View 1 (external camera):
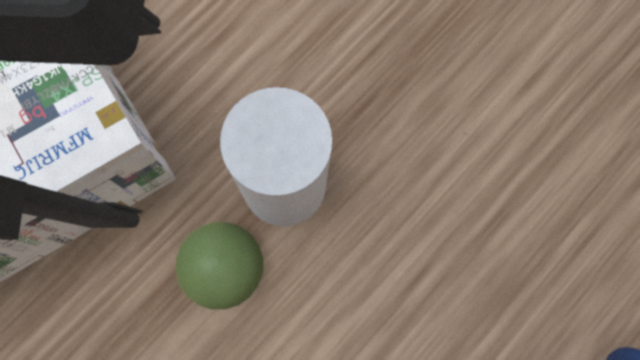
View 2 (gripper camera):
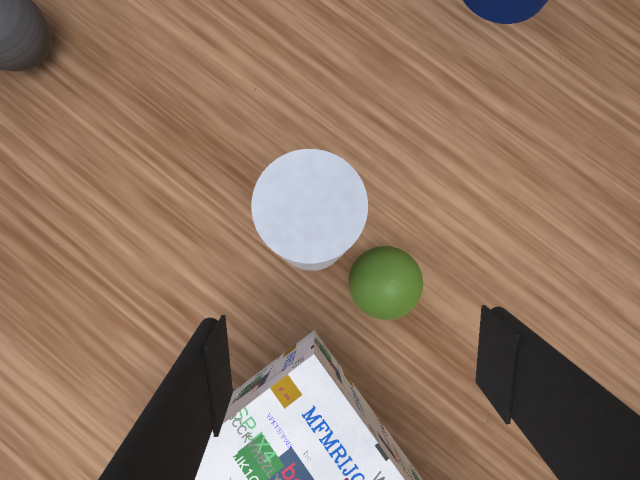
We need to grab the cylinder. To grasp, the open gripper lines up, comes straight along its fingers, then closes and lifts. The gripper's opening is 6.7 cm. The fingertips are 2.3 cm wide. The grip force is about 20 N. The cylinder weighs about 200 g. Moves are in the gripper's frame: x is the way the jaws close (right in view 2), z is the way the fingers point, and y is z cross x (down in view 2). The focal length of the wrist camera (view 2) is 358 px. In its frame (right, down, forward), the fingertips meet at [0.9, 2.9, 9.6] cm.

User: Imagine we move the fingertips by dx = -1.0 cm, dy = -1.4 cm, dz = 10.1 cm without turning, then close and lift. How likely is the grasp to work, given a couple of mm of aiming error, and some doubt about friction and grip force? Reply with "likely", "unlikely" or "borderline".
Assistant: likely

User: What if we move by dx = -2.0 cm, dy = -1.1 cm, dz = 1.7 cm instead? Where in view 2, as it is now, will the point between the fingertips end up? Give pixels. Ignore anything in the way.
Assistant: [282, 289]

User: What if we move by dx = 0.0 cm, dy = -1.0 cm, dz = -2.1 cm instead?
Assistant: [366, 360]

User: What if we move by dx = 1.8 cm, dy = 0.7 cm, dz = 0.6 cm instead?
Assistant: [414, 358]

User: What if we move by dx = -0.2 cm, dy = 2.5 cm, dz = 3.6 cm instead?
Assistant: [338, 358]

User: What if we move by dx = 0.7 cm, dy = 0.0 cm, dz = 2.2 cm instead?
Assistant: [367, 313]

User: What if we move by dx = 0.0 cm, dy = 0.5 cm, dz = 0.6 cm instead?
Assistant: [352, 353]
